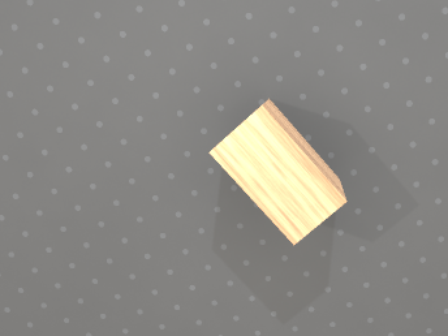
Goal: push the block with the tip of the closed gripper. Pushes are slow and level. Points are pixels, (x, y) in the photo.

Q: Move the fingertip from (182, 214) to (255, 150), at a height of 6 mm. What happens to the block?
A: It slides, and turns clockwise by about 40° (seen from above).
